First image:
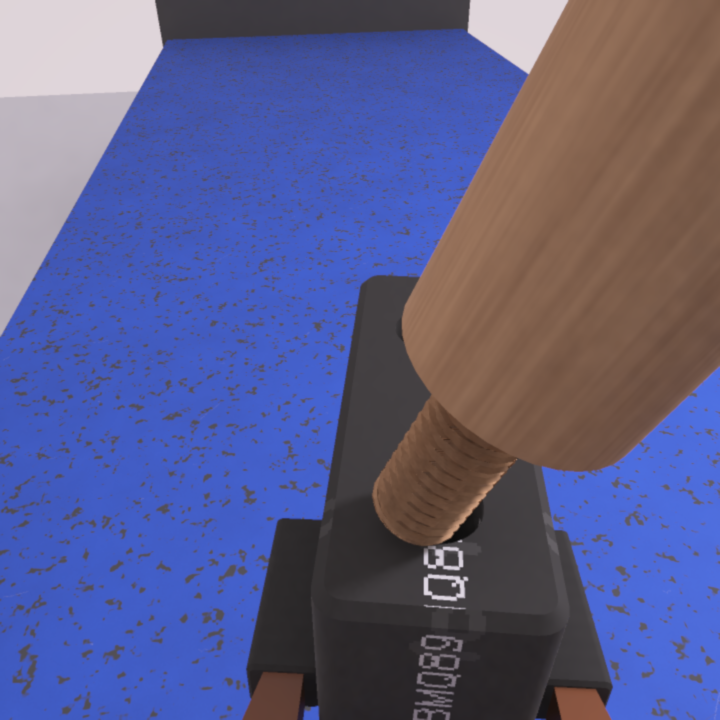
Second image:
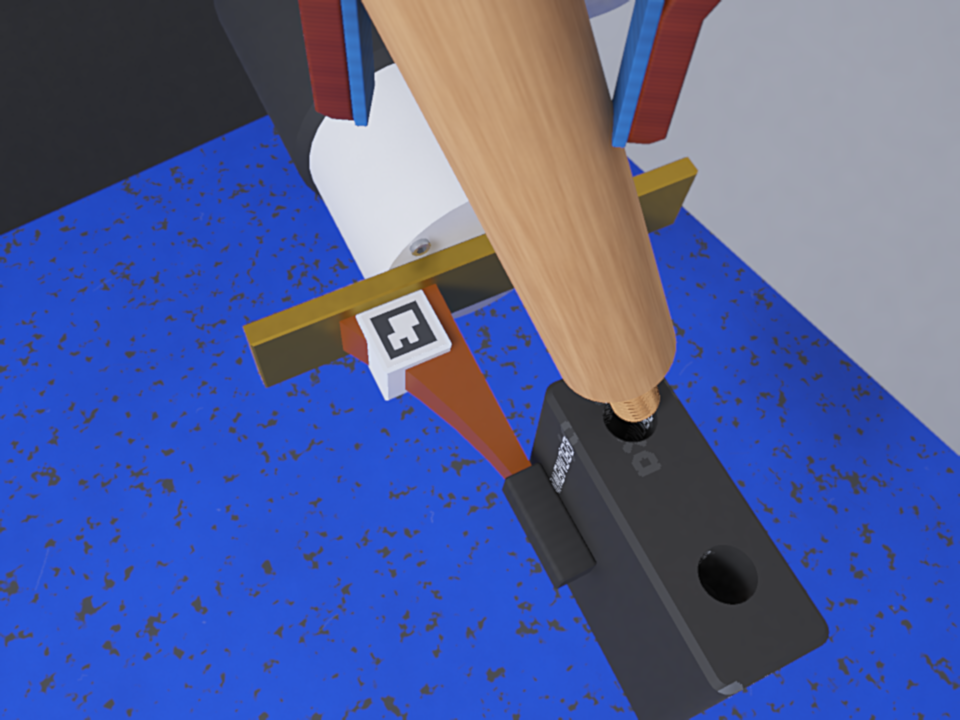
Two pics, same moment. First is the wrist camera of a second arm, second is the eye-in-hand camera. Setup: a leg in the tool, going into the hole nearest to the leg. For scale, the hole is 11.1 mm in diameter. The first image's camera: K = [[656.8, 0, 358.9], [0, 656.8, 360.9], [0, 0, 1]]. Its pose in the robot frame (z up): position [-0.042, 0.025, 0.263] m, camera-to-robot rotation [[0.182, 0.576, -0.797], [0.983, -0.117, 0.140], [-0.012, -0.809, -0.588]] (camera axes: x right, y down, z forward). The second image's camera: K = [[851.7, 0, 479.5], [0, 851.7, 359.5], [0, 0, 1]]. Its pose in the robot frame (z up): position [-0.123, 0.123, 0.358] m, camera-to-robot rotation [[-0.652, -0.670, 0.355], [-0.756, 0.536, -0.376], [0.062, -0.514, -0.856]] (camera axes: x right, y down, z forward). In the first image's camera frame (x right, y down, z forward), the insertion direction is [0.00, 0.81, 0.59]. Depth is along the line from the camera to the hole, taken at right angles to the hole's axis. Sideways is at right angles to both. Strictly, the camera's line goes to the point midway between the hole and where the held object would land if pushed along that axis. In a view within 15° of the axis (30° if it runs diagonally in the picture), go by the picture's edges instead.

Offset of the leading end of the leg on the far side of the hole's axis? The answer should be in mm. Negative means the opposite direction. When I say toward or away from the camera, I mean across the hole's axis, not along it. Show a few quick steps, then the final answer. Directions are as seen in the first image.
The first image: tip at [414, 505], hole at [433, 503]
The second image: tip at [635, 399], hole at [630, 417]
Let g be the gap along the axis, d the offset away from the first image's camera, and s the offset to the right in the first image
s ≈ -2.0 mm
In the first image it looks -0.5 mm out along the axis: 0.67 g + 0.74 d + 0.01 s = -0.5
In the second image it looks 3.7 mm out along the axis: 0.49 g - 0.59 d - 0.64 s = 3.7
Solving: g = 2.0 mm, d = -2.4 mm
Final answer: -2.4
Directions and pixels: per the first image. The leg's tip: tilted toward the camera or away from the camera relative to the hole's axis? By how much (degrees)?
Away, 6°
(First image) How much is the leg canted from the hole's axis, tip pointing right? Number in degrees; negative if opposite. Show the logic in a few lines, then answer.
Tip at [414, 505]
30 mm back along its center line: [569, 299]
If it were straight, that would be at [434, 248]
The difference has a component of 137.3 px right
At about 13.13 px/mm, that's 137.3 / 13.13 = 10.5 mm
Its back end leans asin(10.5 / 30) = 20° that way, so its tip points left
Final answer: -20
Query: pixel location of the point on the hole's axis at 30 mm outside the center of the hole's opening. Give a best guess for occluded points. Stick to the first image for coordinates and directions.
[458, 259]
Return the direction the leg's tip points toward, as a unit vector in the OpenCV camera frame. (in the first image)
[-0.33, 0.67, 0.67]
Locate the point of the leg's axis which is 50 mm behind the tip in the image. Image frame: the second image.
[582, 266]
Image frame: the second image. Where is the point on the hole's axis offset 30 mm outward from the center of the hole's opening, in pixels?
[664, 338]
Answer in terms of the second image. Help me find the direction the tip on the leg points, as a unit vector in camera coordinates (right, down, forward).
[0.32, 0.45, 0.84]
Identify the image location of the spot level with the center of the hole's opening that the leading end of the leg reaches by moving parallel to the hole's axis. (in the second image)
[633, 404]
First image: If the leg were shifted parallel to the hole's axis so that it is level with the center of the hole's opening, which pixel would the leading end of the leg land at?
[413, 518]
